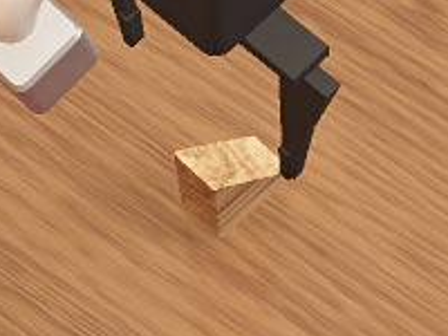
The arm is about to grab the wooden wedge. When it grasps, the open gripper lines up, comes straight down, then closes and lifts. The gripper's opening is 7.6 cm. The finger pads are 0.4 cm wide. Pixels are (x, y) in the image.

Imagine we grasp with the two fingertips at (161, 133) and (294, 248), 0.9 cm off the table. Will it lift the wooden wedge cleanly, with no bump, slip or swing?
Yes
